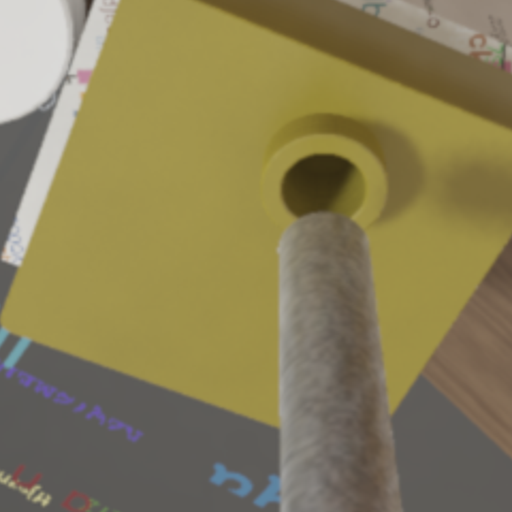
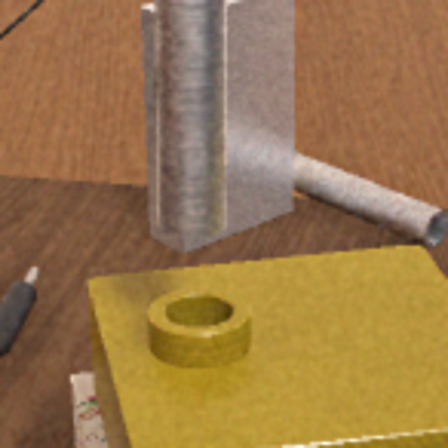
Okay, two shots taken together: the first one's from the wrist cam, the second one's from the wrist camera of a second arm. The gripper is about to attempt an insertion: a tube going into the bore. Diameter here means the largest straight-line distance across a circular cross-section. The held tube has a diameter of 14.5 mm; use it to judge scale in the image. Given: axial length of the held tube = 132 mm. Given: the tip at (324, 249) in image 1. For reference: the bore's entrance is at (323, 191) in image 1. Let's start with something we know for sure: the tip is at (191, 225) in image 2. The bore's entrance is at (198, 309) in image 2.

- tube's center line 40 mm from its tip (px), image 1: (335, 431)
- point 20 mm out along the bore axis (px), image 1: (324, 254)
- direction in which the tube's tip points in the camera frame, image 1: [0.03, -0.56, 0.83]
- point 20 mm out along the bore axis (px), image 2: (196, 225)
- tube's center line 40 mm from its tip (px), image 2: (190, 38)
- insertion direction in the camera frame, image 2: [0.04, 0.88, 0.48]
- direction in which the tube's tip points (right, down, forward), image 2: [0.02, 0.90, 0.43]
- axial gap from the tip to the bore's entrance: 20.7 mm
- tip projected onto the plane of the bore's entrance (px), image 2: (193, 311)
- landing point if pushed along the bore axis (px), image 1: (323, 184)

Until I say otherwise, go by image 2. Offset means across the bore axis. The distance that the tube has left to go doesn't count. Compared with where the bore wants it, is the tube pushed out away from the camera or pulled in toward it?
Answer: Pulled in

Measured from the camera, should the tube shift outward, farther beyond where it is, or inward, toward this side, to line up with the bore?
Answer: Outward

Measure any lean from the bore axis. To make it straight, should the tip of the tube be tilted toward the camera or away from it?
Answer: The tip should be tilted 3° away from the camera.

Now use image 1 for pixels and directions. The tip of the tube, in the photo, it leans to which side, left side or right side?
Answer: left

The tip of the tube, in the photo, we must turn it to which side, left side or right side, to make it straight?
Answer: right
